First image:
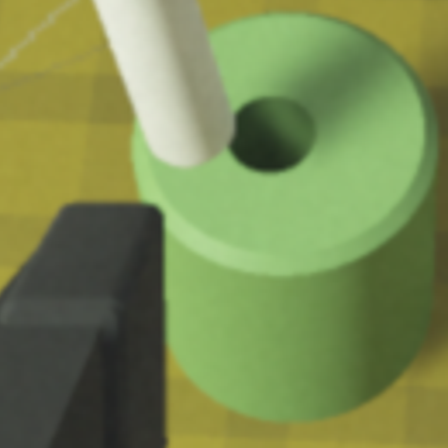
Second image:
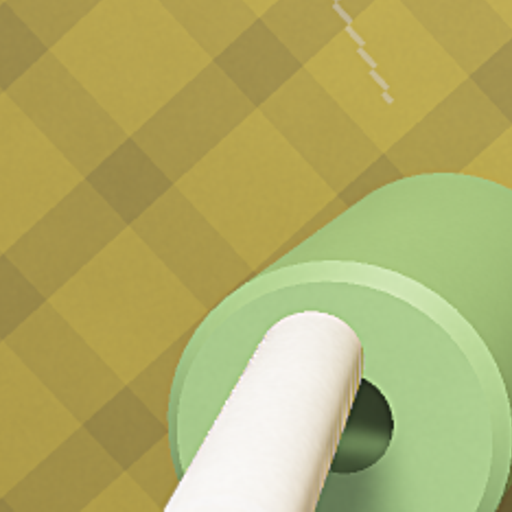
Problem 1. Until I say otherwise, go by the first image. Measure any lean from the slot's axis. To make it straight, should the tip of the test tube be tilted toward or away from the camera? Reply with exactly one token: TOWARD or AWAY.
AWAY
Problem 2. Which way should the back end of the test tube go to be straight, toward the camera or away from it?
Toward the camera, by 9°.
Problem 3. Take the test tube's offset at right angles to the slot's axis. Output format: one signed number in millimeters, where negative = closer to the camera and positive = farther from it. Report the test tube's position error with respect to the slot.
-5.6
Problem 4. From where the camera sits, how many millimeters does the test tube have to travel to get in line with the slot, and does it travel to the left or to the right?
8.9 mm, to the right
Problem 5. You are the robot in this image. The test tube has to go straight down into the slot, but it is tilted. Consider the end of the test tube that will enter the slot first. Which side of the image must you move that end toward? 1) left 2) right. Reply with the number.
1
